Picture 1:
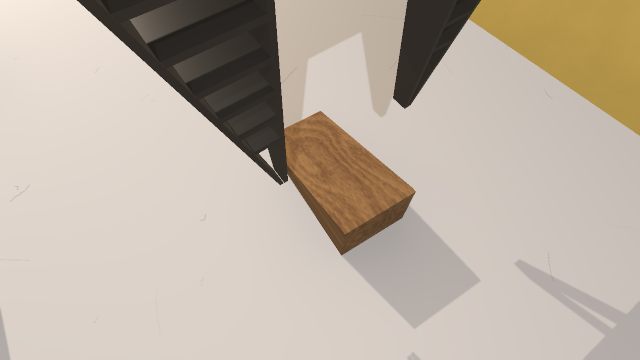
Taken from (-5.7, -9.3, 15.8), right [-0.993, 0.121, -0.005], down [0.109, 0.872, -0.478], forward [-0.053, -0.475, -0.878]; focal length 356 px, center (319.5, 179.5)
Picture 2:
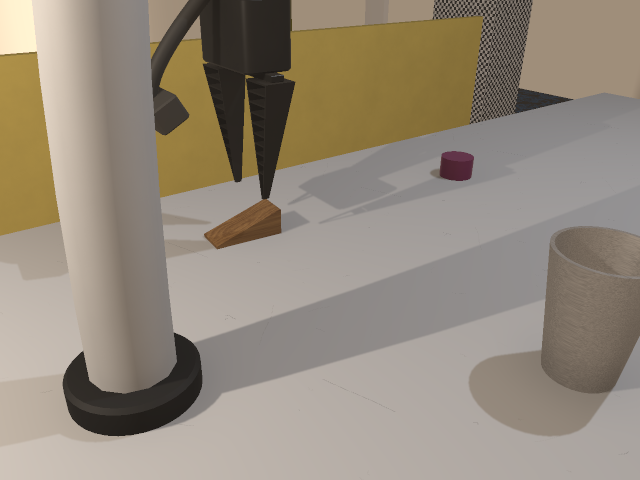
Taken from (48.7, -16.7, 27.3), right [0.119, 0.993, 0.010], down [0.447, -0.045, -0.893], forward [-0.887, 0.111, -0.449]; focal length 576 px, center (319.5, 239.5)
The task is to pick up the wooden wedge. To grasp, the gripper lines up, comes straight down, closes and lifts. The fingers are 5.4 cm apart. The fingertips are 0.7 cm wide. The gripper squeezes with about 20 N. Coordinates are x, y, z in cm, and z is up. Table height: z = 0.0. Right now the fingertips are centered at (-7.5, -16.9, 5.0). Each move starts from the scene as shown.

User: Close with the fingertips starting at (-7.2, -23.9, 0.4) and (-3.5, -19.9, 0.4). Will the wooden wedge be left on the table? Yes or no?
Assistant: Yes

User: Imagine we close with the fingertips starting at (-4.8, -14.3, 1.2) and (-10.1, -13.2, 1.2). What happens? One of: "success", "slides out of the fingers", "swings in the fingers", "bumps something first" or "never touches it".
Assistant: slides out of the fingers

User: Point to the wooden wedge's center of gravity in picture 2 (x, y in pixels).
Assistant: (251, 224)

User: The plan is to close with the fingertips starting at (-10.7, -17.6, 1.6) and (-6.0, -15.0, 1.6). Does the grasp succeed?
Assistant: Yes

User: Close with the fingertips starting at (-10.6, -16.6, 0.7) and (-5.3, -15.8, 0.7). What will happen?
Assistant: It's held firmly, and lifts cleanly.
